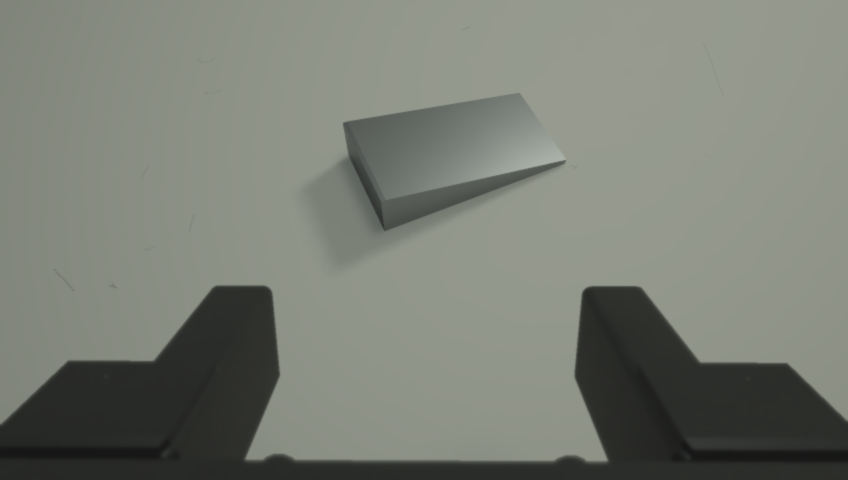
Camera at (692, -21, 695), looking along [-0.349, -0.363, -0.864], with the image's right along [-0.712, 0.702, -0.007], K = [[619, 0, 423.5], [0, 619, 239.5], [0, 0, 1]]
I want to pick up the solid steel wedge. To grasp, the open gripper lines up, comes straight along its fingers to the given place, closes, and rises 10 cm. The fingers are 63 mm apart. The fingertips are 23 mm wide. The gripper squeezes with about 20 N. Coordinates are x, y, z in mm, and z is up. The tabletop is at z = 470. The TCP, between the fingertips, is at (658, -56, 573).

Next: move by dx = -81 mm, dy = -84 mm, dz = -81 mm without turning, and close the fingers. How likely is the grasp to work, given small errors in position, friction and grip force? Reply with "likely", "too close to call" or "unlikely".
unlikely
